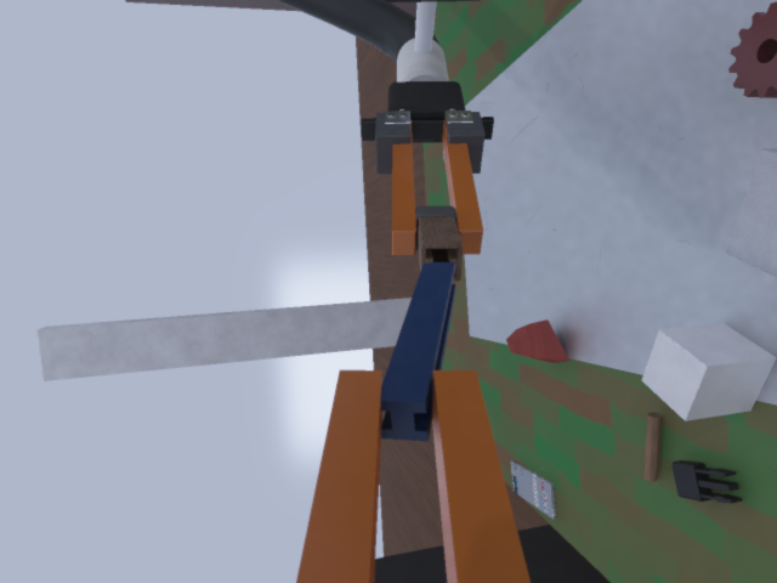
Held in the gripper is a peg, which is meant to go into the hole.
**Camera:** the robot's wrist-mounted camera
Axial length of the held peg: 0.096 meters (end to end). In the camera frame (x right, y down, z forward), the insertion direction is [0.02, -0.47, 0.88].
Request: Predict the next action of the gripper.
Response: Tilt the peg's back end 10 deg right and 3 deg away from the camera, pivoting on its leading end. Twist it 5 deg clockwise, as seen from its back end. Shift the peg 1.7 mm right and 2.5 mm away from the camera. Then slide it straight in.

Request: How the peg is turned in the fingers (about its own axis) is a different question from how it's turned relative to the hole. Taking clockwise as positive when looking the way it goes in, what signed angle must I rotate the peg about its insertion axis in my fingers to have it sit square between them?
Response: 5°

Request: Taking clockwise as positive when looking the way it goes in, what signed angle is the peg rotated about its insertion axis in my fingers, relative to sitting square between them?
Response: -5°
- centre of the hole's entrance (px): [441, 263]
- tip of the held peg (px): [439, 276]
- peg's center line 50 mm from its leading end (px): [424, 336]
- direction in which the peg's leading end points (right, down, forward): [0.20, -0.45, 0.87]
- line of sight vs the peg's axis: 25 deg
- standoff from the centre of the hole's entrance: 18.8 mm
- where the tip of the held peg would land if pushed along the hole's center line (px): [437, 259]
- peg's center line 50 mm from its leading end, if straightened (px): [450, 339]
